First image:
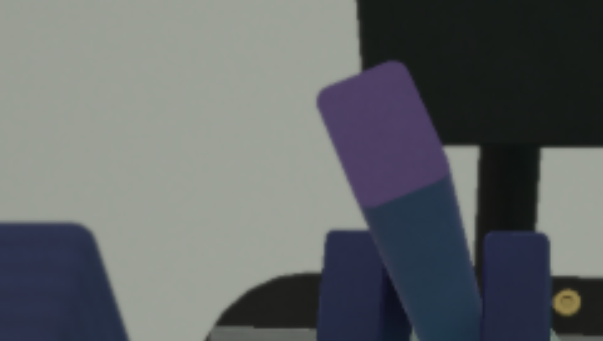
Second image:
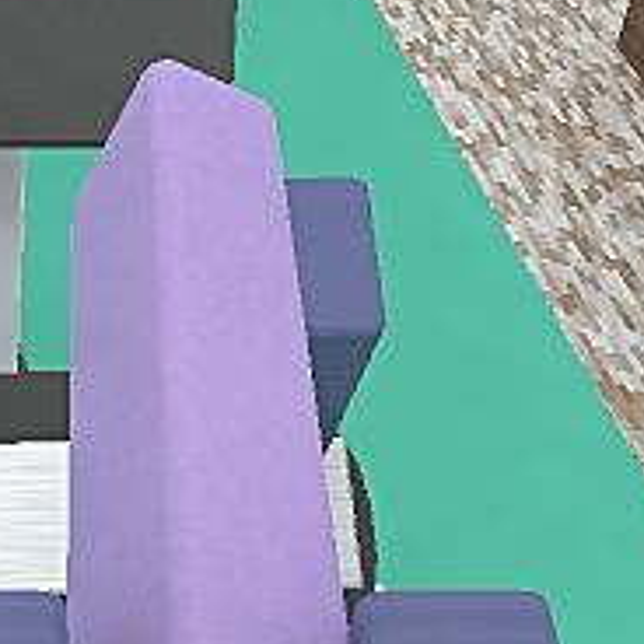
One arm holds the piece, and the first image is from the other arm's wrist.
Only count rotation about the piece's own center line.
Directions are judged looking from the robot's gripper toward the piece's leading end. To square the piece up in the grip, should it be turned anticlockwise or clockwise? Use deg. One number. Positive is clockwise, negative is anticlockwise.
-25
